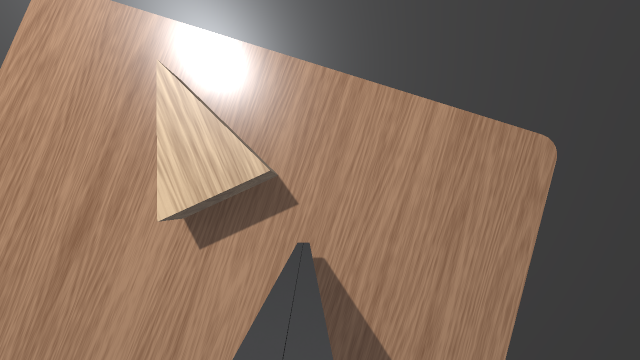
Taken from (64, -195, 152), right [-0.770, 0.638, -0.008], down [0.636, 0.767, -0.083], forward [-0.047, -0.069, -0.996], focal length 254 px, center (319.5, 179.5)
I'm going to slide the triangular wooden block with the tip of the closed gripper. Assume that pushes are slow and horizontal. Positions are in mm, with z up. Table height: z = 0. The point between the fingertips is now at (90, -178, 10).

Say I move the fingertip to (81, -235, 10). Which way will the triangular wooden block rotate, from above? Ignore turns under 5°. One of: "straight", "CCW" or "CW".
CCW

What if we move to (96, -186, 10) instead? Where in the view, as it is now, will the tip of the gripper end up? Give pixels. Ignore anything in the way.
(286, 251)

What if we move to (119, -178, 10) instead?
(261, 290)

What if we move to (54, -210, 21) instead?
(316, 166)

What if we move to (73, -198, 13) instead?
(304, 206)
